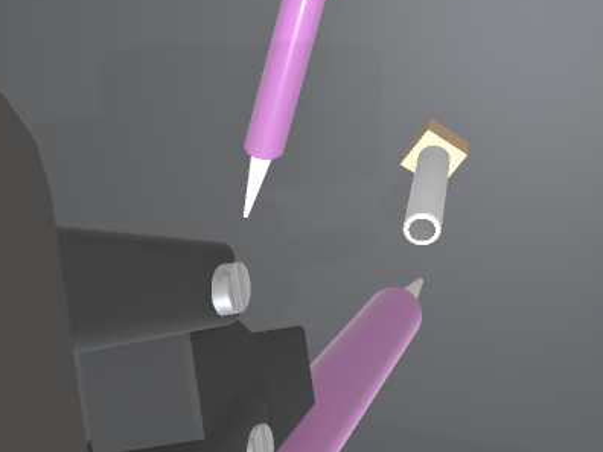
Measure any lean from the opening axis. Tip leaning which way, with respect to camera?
Away from the camera.
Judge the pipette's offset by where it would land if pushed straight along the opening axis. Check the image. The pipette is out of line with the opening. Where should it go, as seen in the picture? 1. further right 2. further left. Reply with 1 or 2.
2
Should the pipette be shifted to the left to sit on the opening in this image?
Yes
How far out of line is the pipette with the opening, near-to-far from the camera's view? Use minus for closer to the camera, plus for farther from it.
-3.3 mm
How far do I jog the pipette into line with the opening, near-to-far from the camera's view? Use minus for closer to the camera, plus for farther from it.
+3.3 mm
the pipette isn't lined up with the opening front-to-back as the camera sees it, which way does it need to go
back, away from the camera
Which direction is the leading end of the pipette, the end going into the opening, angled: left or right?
right
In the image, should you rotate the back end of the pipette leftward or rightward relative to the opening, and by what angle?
Rightward, 10°
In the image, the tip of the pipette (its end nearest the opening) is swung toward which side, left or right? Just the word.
right
